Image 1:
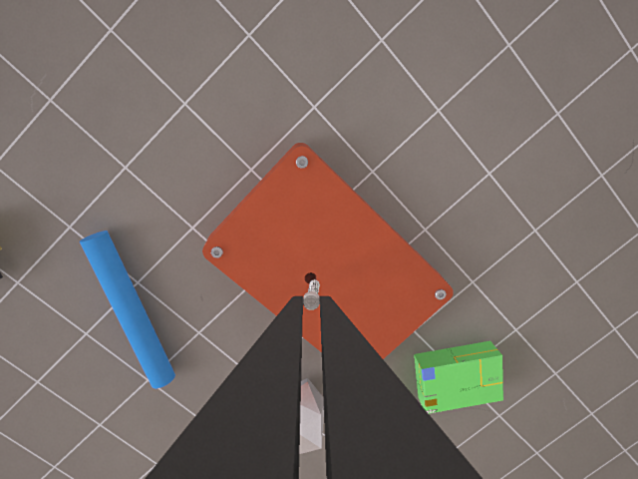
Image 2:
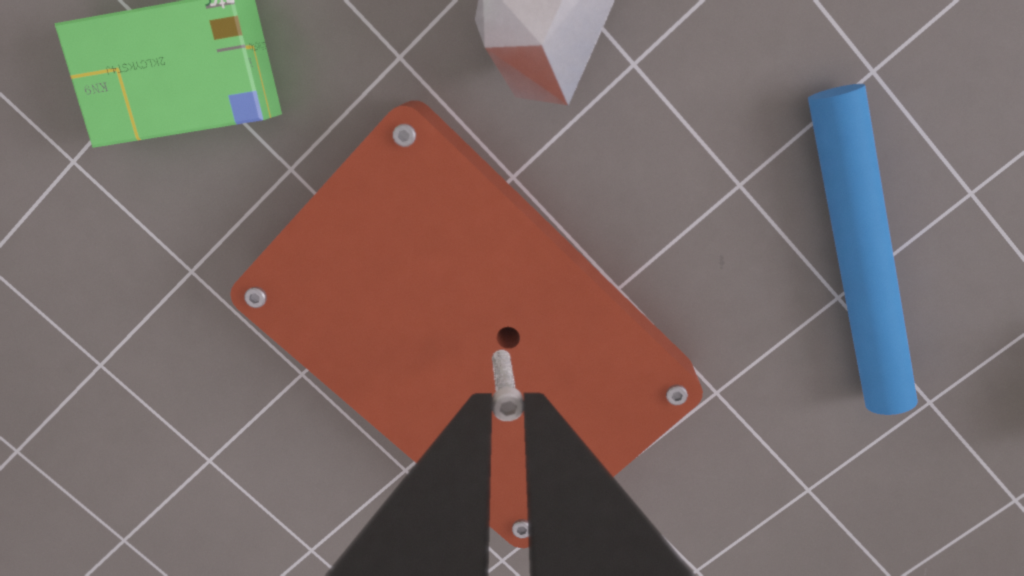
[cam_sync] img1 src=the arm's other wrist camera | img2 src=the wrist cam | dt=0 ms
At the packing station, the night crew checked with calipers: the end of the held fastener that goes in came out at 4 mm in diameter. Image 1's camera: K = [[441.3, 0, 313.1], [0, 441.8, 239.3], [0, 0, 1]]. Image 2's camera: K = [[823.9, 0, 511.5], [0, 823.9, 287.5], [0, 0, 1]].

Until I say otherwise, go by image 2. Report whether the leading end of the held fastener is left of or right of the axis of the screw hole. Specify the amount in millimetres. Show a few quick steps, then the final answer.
Tip at (501, 357), screw hole at (508, 337)
Gap along the axis ≈ 8.9 mm
Pushed straight in, it lands at (503, 342)
Its miss has a component of 4.1 px left
Scale that way ≈ 4.43 px/mm
Offset = 4.1 / 4.43 = 0.9 mm
Answer: left, 0.9 mm

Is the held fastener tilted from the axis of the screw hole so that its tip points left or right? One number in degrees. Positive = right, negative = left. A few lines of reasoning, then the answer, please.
Tip at (501, 357)
20 mm back along its center line: (508, 406)
If it were straight, that would be at (494, 397)
The difference has a component of 14.7 px right
At about 5.18 px/mm, that's 14.7 / 5.18 = 2.8 mm
Its rear end leans asin(2.8 / 20) = 8° that way, so its tip points left
Answer: -8

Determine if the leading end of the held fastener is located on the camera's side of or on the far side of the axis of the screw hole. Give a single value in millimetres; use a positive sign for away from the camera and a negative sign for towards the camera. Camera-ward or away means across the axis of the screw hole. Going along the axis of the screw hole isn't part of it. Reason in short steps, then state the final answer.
Image 2: tip at (501, 357), screw hole at (508, 337)
Image 1: tip at (314, 284), screw hole at (310, 278)
Let g be the gap along the axis, d the offset away from image 2's camera, and s the offset to the right in image 2
s ≈ -0.9 mm
In image 2 it looks 4.5 mm out along the axis: 0.36 g + 0.93 d + 0.01 s = 4.5
In image 1 it looks 2.6 mm out along the axis: 0.4 g - 0.88 d - 0.25 s = 2.6
Solving: g = 9.0 mm, d = 1.4 mm
Answer: 1.4

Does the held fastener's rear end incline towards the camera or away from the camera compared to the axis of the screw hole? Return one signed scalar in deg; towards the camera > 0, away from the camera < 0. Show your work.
If it were straight, the held fastener would be seen about 23° from end-on
It's seen about 29° from end-on
Its rear end leans 29 - 23 = 6° away from the camera, so its tip points towards the camera
Answer: -6

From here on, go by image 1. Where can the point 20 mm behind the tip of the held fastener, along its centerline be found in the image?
(311, 301)

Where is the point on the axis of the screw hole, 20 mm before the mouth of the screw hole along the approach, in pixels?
(313, 299)

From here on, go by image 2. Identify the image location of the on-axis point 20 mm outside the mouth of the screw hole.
(503, 373)

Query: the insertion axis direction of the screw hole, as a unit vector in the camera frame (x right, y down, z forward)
[0.05, -0.30, 0.95]

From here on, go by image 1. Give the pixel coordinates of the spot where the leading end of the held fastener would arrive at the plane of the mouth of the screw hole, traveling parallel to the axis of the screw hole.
(313, 275)

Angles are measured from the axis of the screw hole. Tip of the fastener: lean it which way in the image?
Left

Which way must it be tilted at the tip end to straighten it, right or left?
left
